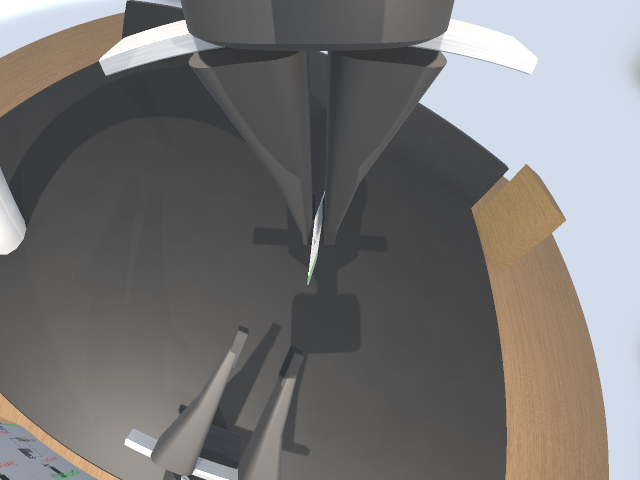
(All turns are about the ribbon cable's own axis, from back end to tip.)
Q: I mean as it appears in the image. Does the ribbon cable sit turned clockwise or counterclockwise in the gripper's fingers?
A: Clockwise
